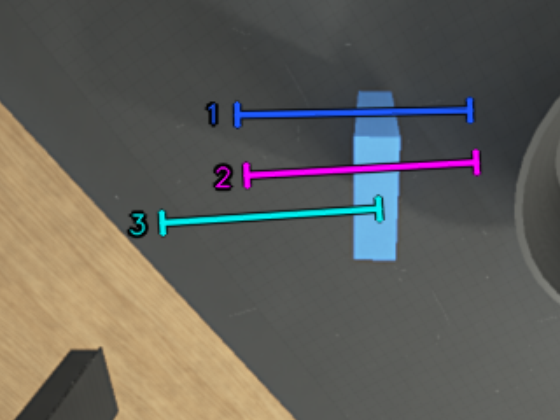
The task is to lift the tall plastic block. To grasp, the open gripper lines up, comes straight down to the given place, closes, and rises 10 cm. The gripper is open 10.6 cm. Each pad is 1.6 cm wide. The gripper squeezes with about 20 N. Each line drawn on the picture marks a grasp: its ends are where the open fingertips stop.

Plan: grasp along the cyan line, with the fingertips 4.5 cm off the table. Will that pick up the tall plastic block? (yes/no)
no
